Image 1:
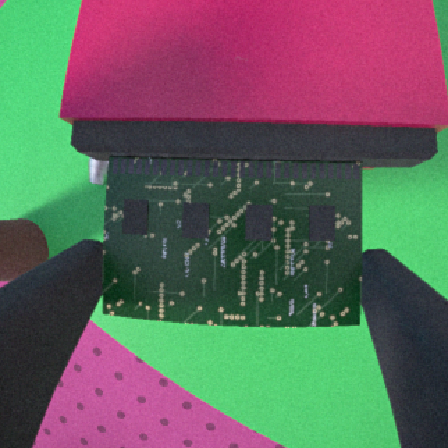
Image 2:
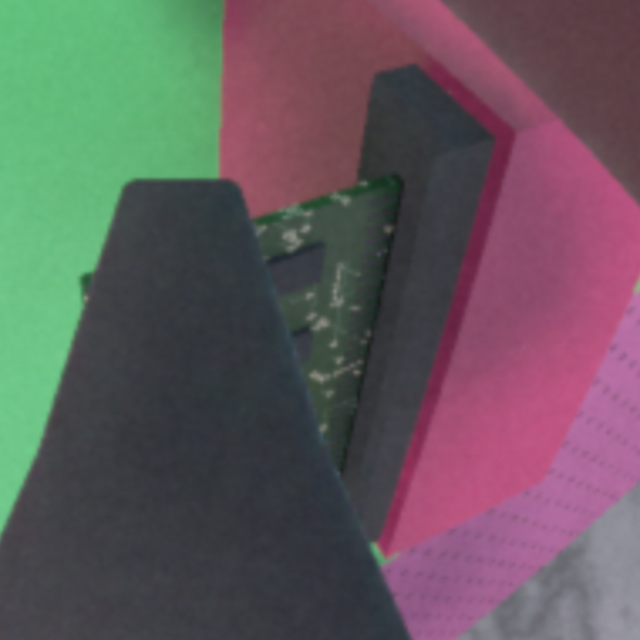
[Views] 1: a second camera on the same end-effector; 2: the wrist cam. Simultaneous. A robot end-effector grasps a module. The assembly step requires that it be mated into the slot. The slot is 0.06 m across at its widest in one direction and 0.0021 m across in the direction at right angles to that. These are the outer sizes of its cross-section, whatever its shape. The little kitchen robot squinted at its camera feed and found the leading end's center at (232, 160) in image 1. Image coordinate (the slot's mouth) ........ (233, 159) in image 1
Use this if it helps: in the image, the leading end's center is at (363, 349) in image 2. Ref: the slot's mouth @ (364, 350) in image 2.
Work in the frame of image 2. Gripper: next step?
It's lined up and straight, so push it straight in.
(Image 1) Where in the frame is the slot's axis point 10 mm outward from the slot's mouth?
(232, 203)
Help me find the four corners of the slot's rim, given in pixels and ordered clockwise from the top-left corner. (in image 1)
(109, 155), (362, 161), (360, 162), (113, 157)
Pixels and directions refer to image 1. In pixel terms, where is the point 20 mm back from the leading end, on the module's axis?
(230, 248)
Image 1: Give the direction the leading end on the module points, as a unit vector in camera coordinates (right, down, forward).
[0.02, -0.98, 0.21]
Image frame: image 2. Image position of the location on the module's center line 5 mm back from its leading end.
(331, 362)
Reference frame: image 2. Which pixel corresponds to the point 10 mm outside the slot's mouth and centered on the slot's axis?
(300, 376)
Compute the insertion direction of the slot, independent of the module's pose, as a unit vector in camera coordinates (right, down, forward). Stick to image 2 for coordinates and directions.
[0.89, -0.34, 0.29]
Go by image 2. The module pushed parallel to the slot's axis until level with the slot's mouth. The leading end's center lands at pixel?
(364, 349)
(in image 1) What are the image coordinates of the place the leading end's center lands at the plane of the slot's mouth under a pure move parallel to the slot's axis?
(232, 159)
